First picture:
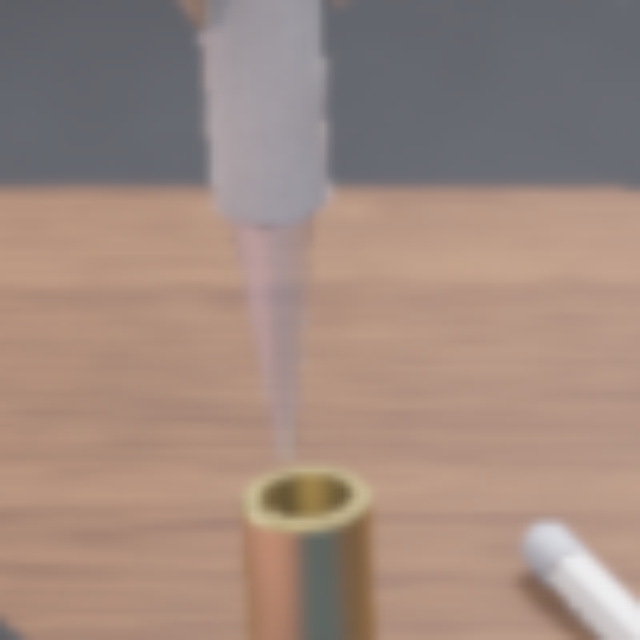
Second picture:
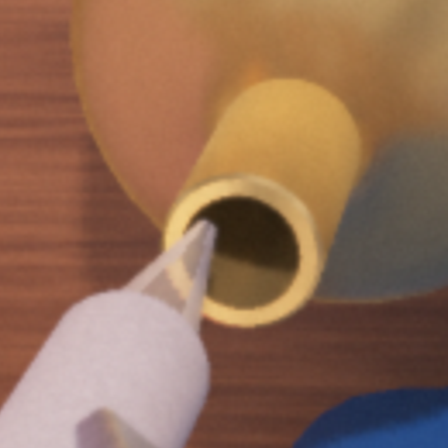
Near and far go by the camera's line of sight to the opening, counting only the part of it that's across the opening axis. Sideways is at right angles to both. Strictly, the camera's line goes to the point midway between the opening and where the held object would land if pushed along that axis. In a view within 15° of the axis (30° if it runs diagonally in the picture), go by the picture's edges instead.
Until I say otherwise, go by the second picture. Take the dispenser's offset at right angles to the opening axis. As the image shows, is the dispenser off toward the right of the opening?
No
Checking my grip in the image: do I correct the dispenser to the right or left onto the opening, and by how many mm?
Right, 3.0 mm
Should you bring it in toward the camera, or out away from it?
Out away from it
